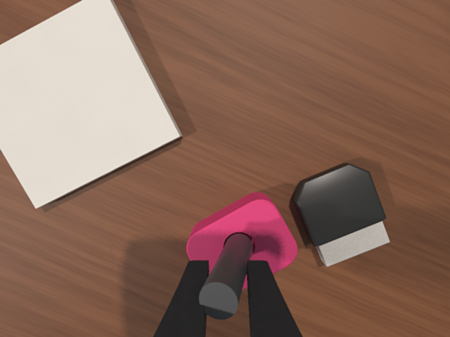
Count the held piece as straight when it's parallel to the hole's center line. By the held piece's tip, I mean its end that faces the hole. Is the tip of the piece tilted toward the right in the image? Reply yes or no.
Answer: yes
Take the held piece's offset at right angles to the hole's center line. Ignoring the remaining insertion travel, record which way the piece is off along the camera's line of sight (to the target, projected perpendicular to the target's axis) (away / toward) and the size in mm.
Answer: Toward, 0.8 mm
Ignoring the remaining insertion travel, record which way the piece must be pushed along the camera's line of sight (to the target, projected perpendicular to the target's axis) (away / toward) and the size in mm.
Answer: Away, 0.8 mm
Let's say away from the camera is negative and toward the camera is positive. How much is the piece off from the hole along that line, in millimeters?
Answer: +0.8 mm
